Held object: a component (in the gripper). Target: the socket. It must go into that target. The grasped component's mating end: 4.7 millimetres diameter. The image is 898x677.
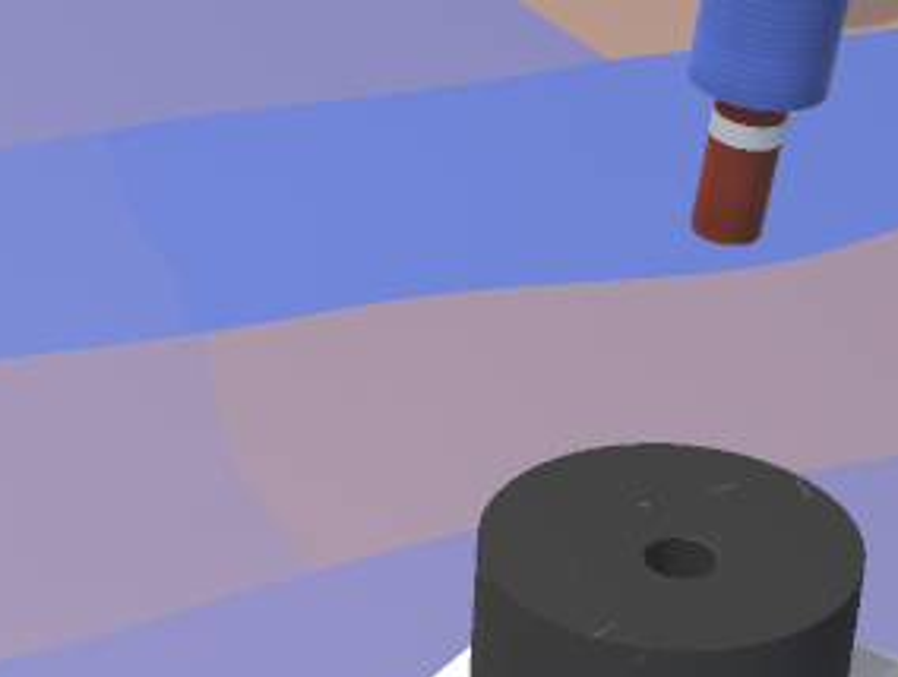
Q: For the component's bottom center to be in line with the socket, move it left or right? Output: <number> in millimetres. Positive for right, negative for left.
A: -0.6

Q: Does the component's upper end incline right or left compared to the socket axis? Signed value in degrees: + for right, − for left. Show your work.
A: Bottom at (725, 230)
10 mm back along its center line: (756, 82)
If it were straight, that would be at (740, 83)
The difference has a component of 16.0 px right
At about 16.2 px/mm, that's 16.0 / 16.2 = 1.0 mm
Its upper end leans asin(1.0 / 10) = 6° that way, so its bottom points left
Final answer: 6

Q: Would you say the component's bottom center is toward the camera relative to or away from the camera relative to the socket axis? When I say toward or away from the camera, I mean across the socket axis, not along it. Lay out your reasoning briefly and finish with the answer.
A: Bottom at (725, 230), socket at (681, 557)
Gap along the axis ≈ 26.9 mm
Pushed straight in, it lands at (687, 583)
Its miss has a component of 25.8 px toward the camera
Scale that way ≈ 7.72 px/mm
Offset = 25.8 / 7.72 = 3.3 mm
Final answer: Toward
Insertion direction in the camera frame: [0.01, 0.77, 0.64]
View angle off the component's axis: 66°
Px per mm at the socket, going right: 14.3
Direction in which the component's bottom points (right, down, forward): [-0.09, 0.78, 0.62]
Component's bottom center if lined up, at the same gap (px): (718, 206)
